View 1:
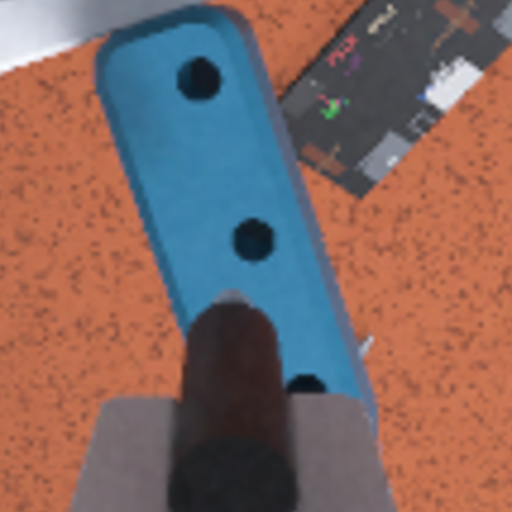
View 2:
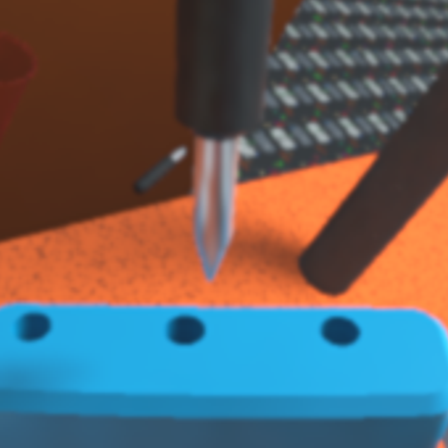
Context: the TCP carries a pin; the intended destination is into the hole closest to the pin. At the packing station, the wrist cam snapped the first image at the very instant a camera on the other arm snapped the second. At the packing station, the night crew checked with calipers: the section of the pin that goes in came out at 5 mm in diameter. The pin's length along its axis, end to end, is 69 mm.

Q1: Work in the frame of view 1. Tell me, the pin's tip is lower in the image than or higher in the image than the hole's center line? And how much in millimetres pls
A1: 4.4 mm lower
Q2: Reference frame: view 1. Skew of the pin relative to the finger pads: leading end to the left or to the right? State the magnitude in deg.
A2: 0°
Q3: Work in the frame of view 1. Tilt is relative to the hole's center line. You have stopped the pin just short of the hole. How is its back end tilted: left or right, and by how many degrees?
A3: Right, 5°
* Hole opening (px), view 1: [253, 240]
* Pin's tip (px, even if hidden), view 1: [231, 294]
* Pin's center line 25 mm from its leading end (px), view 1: [232, 348]
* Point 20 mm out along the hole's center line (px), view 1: [241, 272]
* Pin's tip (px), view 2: [210, 279]
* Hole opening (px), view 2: [184, 329]
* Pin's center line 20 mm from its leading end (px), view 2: [217, 143]
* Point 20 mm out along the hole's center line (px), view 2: [182, 223]
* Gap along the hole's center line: 13.1 mm
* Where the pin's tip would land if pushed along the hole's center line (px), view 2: [209, 345]
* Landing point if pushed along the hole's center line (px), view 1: [240, 271]
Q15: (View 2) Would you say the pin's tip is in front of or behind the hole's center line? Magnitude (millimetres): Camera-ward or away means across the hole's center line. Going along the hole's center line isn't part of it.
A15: 3.2 mm in front
